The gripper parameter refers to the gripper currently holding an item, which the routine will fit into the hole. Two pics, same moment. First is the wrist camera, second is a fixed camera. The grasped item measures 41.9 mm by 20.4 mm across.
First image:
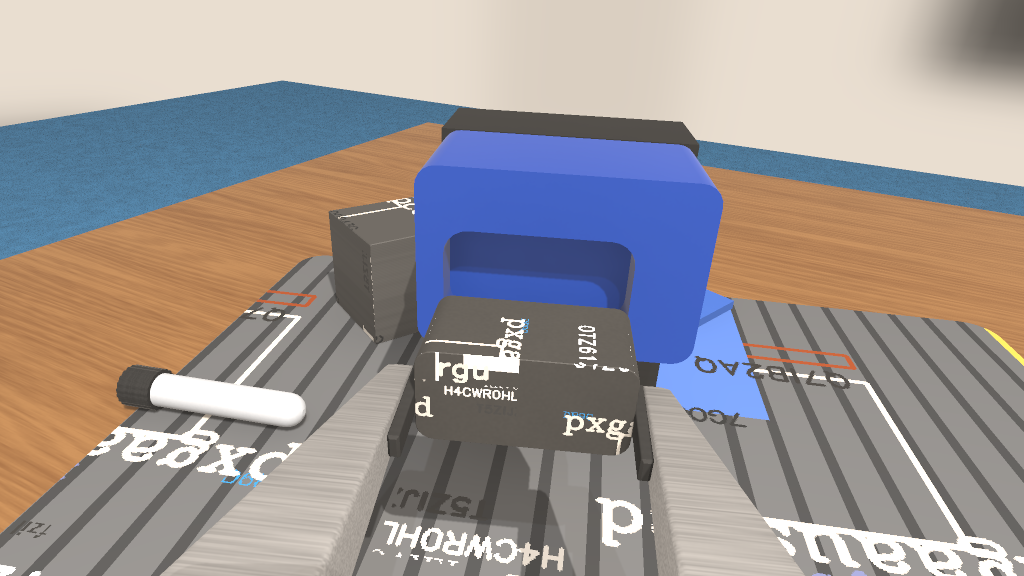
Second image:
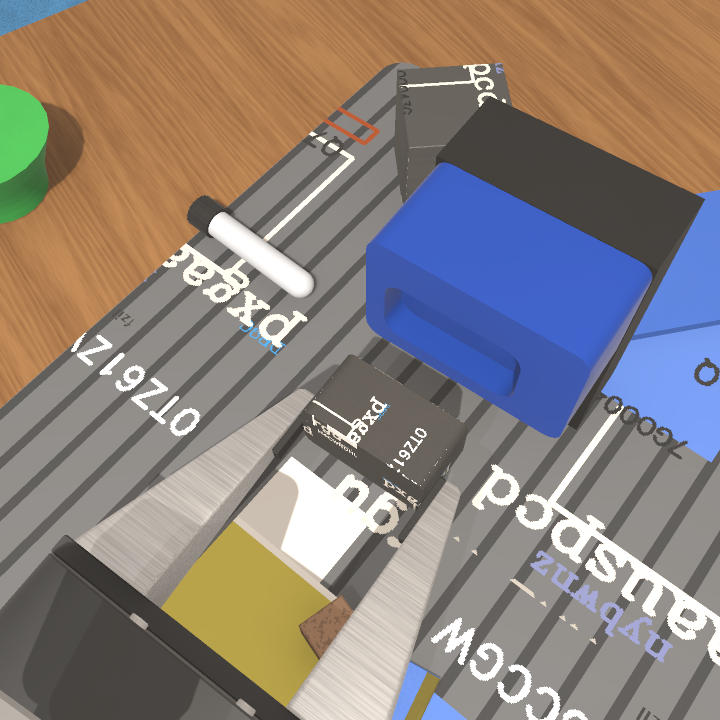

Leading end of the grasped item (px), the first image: (530, 342)
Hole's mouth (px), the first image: (536, 284)
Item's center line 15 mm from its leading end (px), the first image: (526, 381)
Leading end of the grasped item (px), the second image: (405, 403)
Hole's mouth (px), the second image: (448, 342)
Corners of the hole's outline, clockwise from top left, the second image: (385, 280), (524, 360), (510, 402), (383, 327)
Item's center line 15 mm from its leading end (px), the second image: (376, 441)
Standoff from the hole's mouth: 23.5 mm
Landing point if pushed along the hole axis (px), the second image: (448, 347)
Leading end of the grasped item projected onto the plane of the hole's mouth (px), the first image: (536, 294)

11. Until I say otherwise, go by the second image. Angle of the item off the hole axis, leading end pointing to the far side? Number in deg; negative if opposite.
0

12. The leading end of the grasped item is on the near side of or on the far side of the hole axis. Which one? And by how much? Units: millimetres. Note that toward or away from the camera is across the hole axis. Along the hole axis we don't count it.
2.5 mm to the far side

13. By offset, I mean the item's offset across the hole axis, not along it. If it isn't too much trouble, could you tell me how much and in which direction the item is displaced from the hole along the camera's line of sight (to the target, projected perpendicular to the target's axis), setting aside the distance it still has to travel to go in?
2.5 mm away from the camera

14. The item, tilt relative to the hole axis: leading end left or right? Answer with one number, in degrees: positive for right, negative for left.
0
